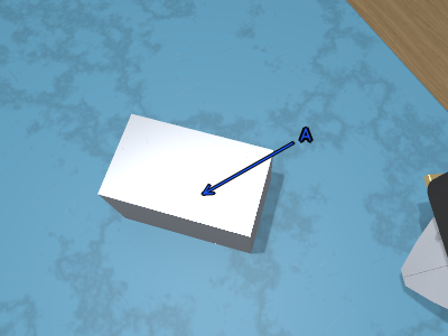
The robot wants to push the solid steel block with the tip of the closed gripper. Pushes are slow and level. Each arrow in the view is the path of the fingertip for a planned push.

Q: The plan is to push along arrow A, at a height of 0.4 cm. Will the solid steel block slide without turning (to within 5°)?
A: No.
